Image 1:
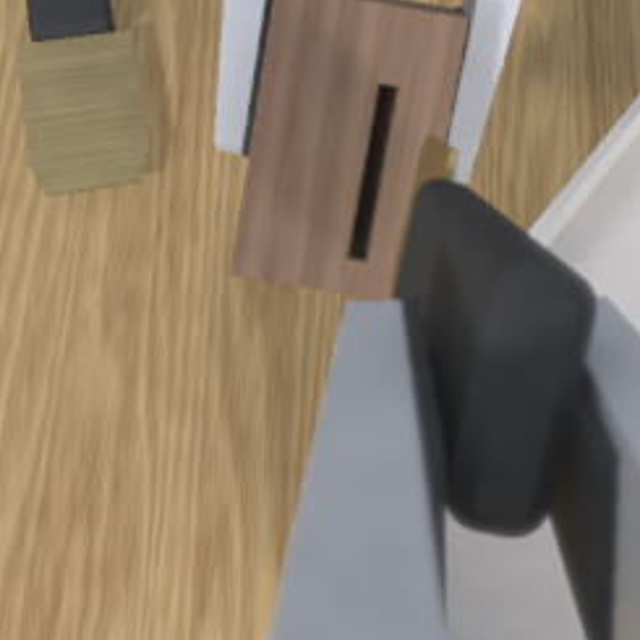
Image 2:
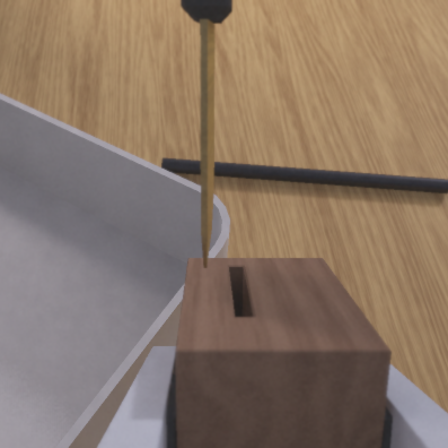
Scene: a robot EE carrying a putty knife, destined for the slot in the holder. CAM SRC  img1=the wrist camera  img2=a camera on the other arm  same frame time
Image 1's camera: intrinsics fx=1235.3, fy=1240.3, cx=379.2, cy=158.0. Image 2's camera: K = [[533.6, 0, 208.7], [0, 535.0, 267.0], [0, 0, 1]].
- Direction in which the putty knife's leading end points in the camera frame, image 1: [-0.05, -0.08, 1.00]

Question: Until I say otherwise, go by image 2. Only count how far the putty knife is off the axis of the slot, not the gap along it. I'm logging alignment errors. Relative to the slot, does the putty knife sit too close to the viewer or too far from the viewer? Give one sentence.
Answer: It sits too far from the viewer.

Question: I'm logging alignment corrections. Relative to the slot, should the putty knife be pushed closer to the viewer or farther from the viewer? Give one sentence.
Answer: It should be pushed closer to the viewer.

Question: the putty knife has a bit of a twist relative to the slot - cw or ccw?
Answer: cw
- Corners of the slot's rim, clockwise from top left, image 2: (228, 265), (243, 265), (253, 316), (234, 316)
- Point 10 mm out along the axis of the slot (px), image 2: (240, 237)
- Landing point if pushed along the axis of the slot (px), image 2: (208, 279)
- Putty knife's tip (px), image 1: (407, 217)
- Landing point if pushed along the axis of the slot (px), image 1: (404, 207)
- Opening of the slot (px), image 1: (373, 173)

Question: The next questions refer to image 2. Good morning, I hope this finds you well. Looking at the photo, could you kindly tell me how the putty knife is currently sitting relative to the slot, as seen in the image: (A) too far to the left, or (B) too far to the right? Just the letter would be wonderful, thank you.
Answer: A

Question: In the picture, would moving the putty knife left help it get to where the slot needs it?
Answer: No
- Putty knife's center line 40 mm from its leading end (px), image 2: (208, 29)

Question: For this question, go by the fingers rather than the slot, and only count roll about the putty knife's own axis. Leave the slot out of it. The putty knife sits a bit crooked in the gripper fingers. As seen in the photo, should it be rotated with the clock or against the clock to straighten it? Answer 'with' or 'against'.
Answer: against

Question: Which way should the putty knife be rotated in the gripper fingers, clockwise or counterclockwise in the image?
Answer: Counterclockwise
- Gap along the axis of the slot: 7 mm
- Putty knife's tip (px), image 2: (208, 247)

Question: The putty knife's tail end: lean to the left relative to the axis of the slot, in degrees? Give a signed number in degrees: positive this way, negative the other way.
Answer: -0.3
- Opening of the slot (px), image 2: (239, 287)
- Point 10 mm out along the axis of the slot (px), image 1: (375, 186)

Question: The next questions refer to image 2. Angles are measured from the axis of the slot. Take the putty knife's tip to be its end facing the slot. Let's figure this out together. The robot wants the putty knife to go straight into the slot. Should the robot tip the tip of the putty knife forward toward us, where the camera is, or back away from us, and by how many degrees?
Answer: Forward toward us, 6.0 degrees.

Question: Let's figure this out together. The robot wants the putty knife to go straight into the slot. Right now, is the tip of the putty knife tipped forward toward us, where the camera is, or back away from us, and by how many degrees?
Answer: Back away from us, 6.0 degrees.

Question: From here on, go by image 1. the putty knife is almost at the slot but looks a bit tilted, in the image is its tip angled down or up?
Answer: its tip is angled down.
